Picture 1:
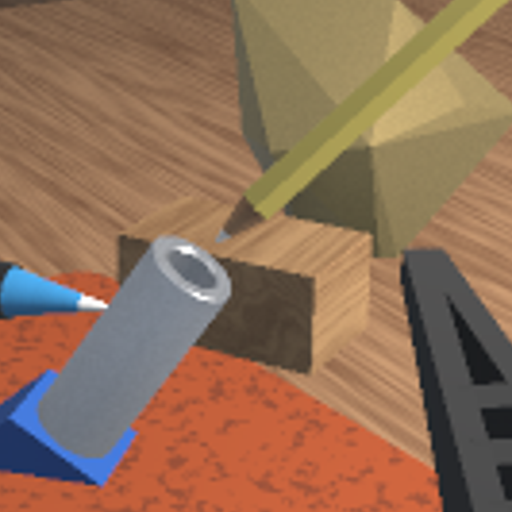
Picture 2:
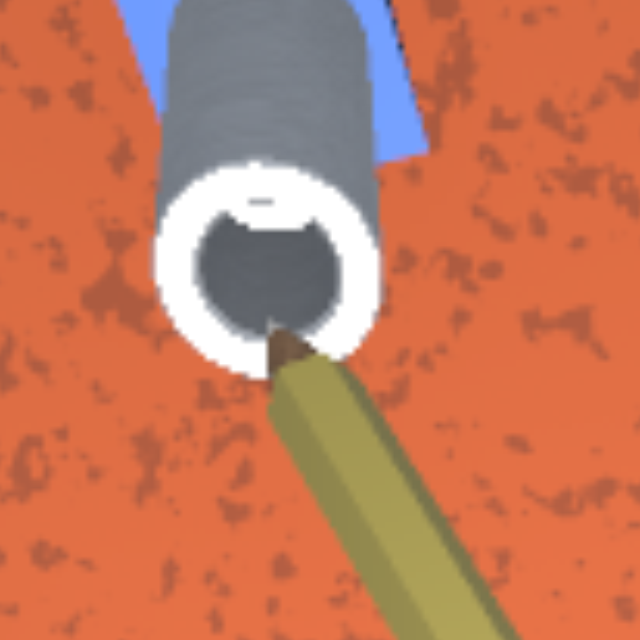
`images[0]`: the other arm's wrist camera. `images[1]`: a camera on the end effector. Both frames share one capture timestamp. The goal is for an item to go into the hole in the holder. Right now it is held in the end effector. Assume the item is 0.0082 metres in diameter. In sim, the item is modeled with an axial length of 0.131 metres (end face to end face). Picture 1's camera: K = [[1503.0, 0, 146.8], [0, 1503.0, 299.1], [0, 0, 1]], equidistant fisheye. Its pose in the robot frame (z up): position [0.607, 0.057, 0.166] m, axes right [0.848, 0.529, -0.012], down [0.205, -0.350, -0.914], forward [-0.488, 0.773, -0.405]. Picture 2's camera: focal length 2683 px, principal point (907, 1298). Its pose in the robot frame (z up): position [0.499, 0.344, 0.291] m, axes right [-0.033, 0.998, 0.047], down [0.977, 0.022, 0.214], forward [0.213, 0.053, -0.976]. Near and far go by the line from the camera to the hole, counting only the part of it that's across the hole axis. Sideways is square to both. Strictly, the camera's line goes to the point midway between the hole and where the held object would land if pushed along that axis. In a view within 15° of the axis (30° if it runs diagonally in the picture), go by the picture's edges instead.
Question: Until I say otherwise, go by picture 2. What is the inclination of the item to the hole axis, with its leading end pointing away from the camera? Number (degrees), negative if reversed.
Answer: -5

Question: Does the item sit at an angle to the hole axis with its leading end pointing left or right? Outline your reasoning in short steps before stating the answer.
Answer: Leading end at (270, 324)
30 mm back along its center line: (395, 533)
If it were straight, that would be at (269, 503)
The difference has a component of 126.8 px right
At about 13.41 px/mm, that's 126.8 / 13.41 = 9.5 mm
Its tail end leans asin(9.5 / 30) = 18° that way, so its leading end points left
Answer: Left

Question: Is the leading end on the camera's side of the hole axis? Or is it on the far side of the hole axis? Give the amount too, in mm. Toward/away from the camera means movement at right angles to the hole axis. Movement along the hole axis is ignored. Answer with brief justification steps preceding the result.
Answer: Picture 2: leading end at (270, 324), hole at (268, 274)
Picture 1: leading end at (216, 241), hole at (193, 267)
Let g be the gap along the axis, d the offset away from picture 2's camera, and s the offset to the right in picture 2
s ≈ 0.1 mm
In picture 2 it looks 3.9 mm out along the axis: 0.41 g + 0.91 d = 3.9
In picture 1 it looks 7.0 mm out along the axis: 0.89 g - 0.15 d + 0.43 s = 7.0
Solving: g = 7.9 mm, d = 0.7 mm
Answer: Far side, 0.7 mm
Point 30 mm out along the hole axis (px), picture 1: (274, 157)
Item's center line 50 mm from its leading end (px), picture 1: (400, 73)
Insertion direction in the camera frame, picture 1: [-0.52, 0.70, 0.49]
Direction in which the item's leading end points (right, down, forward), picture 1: [-0.72, 0.66, 0.23]
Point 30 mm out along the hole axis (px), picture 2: (268, 444)
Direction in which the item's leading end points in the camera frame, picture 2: [-0.45, -0.73, 0.52]
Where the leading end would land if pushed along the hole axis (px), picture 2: (270, 283)
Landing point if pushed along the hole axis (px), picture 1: (196, 269)

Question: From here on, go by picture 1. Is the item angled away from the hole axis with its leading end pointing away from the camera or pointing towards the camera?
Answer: Towards

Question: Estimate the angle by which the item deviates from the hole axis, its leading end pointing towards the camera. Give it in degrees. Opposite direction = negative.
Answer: 16
